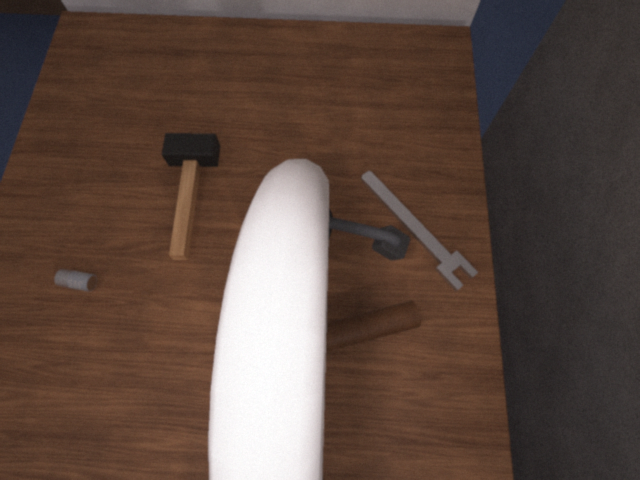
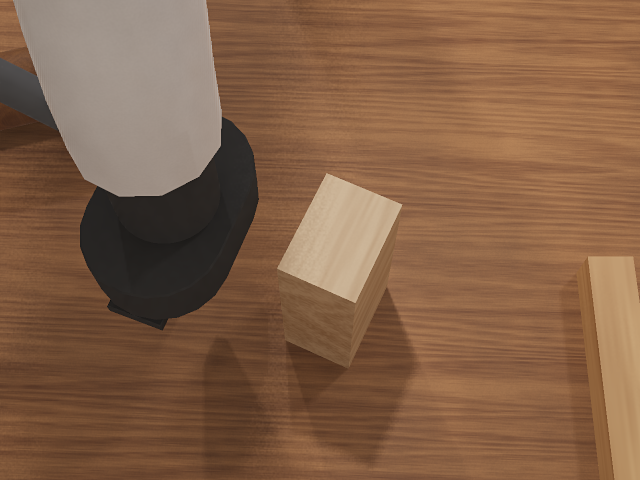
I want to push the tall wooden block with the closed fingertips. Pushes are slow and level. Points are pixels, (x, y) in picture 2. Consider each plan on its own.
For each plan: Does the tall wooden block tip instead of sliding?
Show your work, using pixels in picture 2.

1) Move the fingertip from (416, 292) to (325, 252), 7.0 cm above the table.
Center of mass: (338, 278)
The push is 7.0 cm up, and the edge of the base is 1.7 cm past the center of mass.
Tipping takes table friction over about 0.2, and most tables have more.
Answer: Yes.

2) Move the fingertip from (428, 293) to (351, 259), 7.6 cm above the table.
Center of mass: (338, 278)
The push is 7.6 cm up, and the edge of the base is 1.7 cm past the center of mass.
Tipping takes table friction over about 0.2, and most tables have more.
Answer: Yes.
